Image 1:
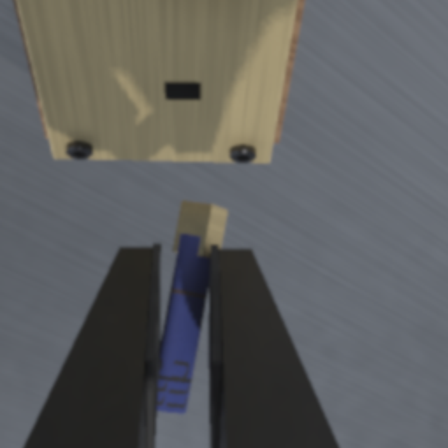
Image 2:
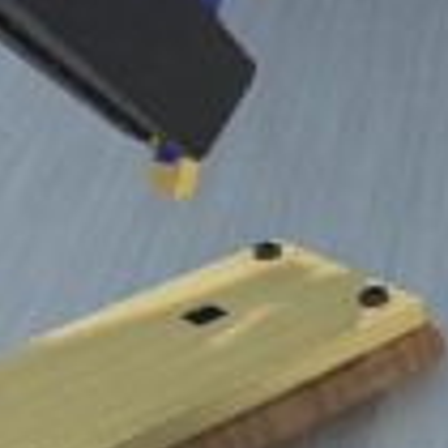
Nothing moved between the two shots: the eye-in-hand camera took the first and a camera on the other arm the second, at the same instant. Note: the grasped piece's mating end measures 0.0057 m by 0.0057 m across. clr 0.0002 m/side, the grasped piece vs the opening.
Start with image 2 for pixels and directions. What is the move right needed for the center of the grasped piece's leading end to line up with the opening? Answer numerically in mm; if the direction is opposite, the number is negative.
1.9
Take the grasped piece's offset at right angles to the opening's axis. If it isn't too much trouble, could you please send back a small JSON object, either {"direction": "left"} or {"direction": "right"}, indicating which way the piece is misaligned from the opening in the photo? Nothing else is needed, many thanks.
{"direction": "left"}
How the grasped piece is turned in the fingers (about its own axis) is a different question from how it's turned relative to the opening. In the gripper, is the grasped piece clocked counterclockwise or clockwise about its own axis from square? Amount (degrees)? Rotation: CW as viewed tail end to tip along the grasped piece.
29° counterclockwise
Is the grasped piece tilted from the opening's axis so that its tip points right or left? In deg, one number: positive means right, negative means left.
-21
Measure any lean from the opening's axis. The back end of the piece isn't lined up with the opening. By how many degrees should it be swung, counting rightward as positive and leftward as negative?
-21°
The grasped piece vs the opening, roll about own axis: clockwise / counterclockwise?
counterclockwise
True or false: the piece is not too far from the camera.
False
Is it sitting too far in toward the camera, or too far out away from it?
Too far out away from it
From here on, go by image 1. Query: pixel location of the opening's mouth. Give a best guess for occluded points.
(182, 91)
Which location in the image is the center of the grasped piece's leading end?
(204, 205)
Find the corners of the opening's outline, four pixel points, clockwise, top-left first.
(164, 81), (201, 82), (200, 100), (164, 99)
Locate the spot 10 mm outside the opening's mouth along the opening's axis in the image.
(181, 144)
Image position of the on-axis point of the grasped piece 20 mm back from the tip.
(182, 327)
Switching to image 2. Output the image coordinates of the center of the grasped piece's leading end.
(168, 190)
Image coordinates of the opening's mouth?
(204, 314)
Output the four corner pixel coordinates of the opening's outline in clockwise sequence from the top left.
(179, 316), (209, 303), (229, 313), (199, 326)
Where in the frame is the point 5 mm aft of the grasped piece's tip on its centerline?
(173, 160)
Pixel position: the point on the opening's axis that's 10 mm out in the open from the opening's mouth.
(193, 259)
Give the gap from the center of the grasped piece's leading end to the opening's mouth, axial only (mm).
20.7
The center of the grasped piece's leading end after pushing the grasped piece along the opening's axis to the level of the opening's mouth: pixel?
(191, 308)
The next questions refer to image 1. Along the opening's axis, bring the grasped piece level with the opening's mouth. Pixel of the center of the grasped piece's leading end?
(206, 91)
